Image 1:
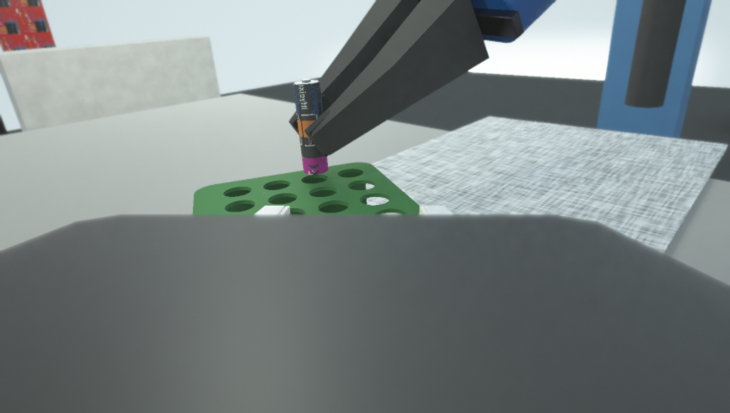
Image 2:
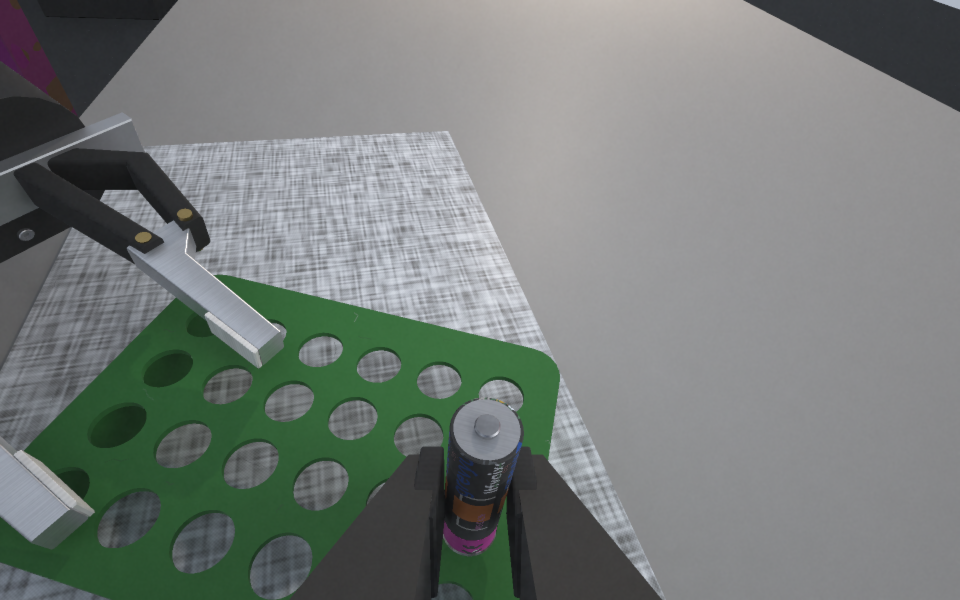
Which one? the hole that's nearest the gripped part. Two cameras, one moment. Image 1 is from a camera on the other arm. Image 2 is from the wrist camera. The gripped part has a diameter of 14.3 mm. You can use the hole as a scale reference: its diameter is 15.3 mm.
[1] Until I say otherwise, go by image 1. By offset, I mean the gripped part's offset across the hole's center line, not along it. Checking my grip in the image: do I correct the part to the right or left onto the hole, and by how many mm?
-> Left, 1.4 mm
